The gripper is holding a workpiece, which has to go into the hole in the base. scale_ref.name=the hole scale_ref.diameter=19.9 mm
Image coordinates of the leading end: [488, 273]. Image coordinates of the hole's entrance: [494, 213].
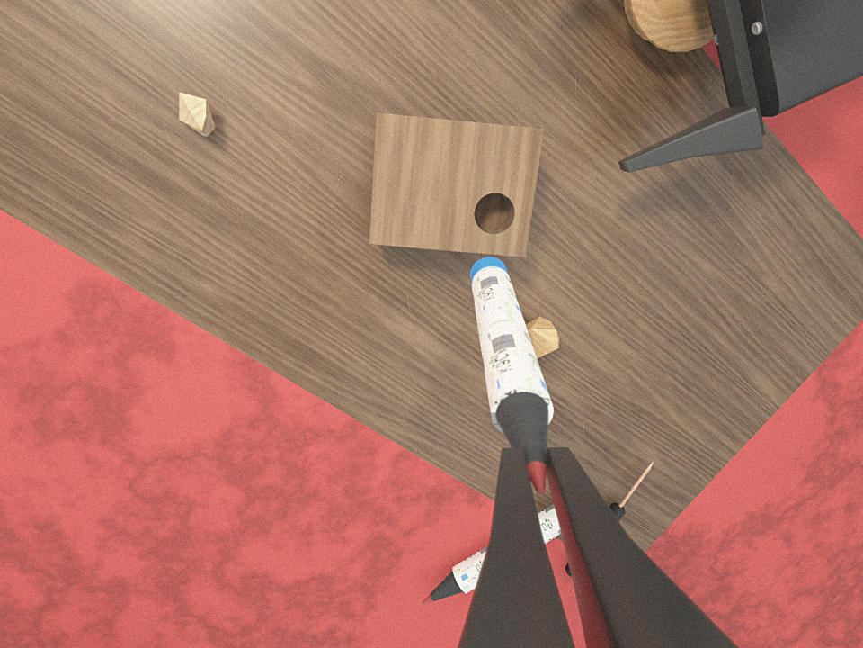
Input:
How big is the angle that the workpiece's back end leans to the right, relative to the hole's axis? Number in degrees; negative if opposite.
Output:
-1
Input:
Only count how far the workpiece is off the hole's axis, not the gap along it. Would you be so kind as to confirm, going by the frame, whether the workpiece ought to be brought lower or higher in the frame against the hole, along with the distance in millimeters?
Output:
Higher, 29 mm
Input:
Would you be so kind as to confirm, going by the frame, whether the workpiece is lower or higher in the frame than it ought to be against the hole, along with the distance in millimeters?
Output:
Lower, 29 mm
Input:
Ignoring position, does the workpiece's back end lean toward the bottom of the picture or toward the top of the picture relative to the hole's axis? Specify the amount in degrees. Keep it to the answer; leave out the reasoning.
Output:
down, 11 degrees
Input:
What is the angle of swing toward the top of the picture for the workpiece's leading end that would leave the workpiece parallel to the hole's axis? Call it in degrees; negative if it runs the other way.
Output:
-11
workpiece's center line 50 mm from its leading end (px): [499, 318]
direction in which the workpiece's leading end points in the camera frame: [0.02, -0.46, 0.89]
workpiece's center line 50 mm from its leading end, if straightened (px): [503, 297]
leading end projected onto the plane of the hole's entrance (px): [488, 273]
